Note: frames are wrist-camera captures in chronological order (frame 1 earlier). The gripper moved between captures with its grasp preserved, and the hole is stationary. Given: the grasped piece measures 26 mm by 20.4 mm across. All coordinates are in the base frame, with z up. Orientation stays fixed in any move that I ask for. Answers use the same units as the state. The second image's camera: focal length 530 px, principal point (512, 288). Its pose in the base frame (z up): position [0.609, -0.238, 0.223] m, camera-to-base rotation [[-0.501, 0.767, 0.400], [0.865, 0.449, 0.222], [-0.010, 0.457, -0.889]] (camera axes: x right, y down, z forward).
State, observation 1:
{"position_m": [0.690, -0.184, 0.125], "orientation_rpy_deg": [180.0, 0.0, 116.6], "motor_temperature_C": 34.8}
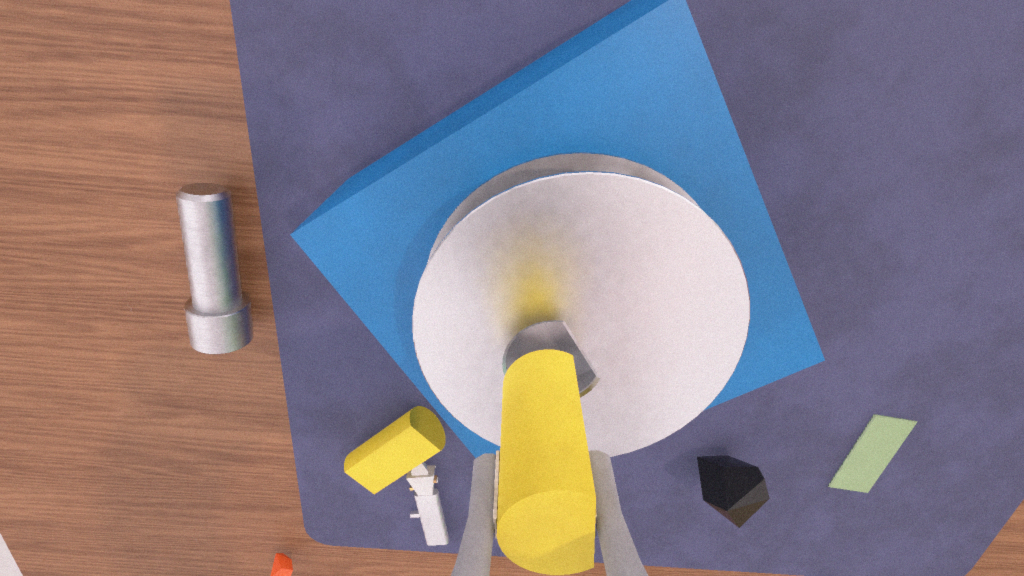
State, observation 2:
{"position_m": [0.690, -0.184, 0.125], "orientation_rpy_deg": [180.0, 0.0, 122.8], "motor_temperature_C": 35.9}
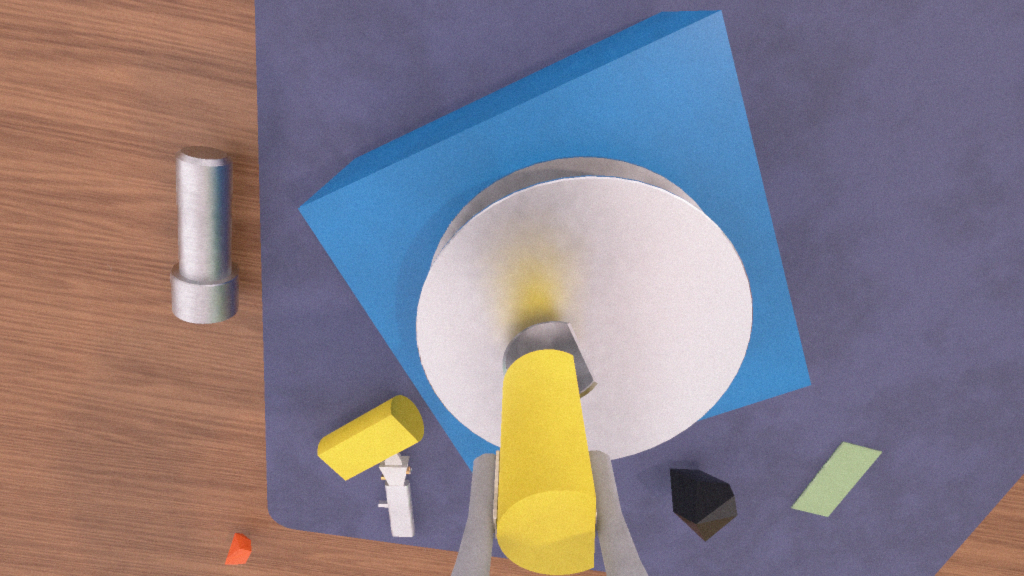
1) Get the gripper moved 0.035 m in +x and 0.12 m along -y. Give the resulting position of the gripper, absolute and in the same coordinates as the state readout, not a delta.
[0.725, -0.304, 0.125]
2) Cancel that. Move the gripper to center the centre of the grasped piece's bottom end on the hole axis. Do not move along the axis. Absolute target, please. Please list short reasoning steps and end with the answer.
Now at [0.690, -0.184, 0.125]
Move by [-0.001, 0.002, 0.000]
x: 0.690 - 0.001 = 0.689
y: -0.184 + 0.002 = -0.182
z: 0.125 + 0.000 = 0.125
Answer: [0.689, -0.182, 0.125]
